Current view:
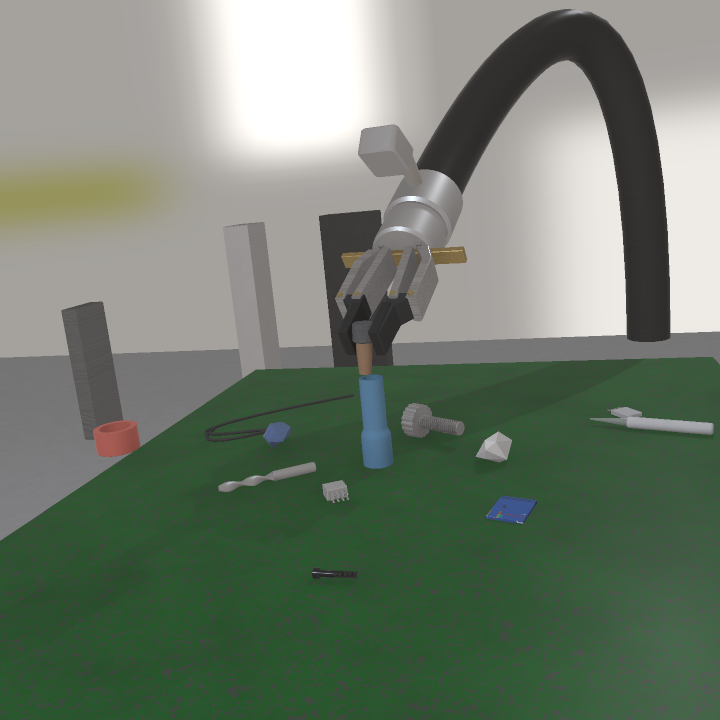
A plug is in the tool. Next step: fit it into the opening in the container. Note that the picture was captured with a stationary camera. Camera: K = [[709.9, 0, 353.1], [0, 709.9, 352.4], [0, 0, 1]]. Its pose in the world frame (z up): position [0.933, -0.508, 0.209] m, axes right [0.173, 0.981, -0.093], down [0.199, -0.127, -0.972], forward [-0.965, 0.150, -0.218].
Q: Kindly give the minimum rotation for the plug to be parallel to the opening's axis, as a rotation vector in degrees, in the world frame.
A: [3, -2, 0]

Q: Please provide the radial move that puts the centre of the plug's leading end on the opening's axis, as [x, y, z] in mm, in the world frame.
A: [1.5, 3.6, 0.0]

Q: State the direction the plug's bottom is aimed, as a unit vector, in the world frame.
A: [-0.03, -0.05, -1.00]

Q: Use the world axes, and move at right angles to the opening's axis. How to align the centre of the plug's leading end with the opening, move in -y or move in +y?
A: +y

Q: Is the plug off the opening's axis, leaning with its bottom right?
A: No

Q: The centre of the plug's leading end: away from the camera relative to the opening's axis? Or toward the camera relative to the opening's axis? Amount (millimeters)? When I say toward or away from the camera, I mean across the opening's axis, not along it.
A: Hard to tell from this view: somewhere between 10.0 mm toward and 4.0 mm away. I'd look again from closer, or from another side.

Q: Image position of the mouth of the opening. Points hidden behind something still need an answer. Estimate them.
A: [370, 377]

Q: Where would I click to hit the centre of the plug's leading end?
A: [365, 373]

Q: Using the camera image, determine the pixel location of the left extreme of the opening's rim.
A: [362, 378]

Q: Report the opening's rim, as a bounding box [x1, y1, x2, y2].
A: [362, 375, 379, 379]

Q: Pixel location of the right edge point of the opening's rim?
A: [379, 376]

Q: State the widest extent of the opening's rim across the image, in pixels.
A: 17 px

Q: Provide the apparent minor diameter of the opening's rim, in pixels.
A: 4 px

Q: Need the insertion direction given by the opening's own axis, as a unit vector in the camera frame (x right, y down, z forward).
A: [0.09, 0.97, 0.22]

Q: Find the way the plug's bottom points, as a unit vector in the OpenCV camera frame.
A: [0.04, 0.97, 0.24]

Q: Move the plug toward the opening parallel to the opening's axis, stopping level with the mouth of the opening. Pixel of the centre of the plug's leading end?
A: [365, 377]

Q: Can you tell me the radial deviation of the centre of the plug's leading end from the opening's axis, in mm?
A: 3.9 mm
